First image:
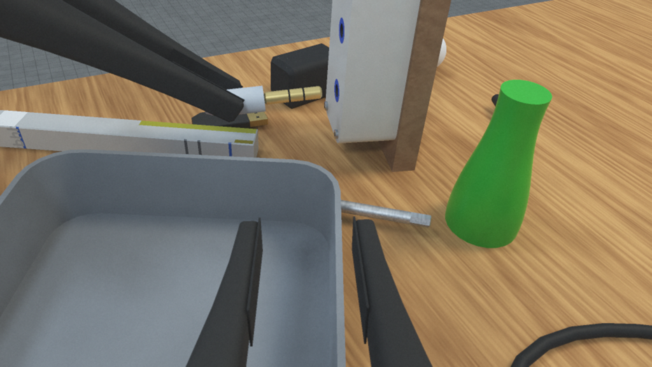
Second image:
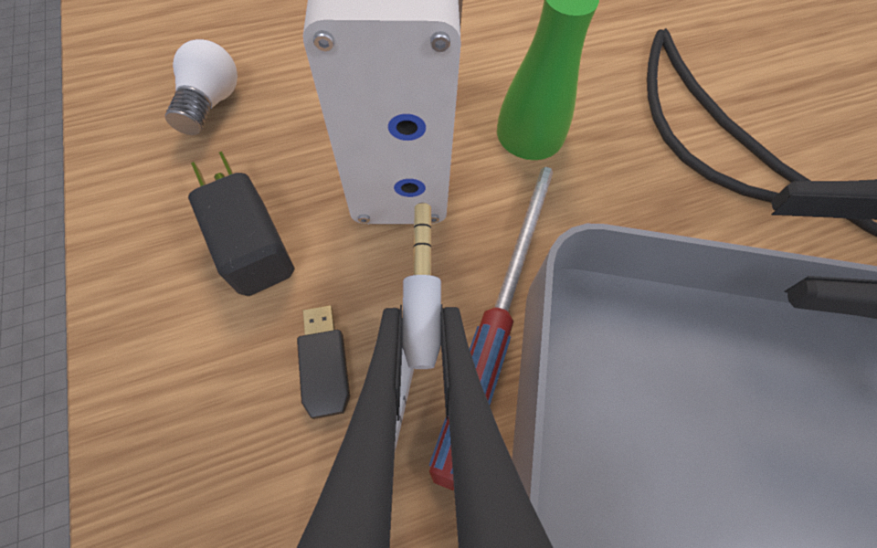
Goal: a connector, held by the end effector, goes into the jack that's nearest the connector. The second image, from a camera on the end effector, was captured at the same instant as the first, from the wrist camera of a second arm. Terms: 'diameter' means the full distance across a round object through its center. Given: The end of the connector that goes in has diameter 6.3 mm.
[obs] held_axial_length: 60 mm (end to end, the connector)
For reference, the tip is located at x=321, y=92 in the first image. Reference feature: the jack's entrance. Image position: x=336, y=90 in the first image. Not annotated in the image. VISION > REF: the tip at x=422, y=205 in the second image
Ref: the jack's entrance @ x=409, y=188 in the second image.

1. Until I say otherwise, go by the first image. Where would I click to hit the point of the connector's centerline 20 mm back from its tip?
x=283, y=96
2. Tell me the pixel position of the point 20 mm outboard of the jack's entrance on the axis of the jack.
x=299, y=92
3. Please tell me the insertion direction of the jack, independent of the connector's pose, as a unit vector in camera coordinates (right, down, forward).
[0.98, -0.07, 0.18]
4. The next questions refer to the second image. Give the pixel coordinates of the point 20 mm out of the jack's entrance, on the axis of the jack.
x=409, y=232
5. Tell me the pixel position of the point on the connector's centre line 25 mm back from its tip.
x=422, y=267
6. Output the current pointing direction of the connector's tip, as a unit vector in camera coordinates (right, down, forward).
[0.00, -0.94, 0.33]
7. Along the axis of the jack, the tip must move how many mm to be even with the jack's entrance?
9.4 mm
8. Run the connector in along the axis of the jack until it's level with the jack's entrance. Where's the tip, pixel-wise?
x=422, y=184
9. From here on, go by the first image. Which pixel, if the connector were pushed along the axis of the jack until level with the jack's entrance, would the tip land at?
x=339, y=91
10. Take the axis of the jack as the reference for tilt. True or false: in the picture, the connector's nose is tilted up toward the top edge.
True
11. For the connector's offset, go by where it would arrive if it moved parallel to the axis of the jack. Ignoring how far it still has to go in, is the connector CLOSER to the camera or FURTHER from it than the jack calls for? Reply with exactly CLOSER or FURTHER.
CLOSER
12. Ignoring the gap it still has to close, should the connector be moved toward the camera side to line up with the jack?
No
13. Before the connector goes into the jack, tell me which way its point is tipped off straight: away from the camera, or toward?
Toward
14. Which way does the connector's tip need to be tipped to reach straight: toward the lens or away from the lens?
Away from the lens, by 4°.
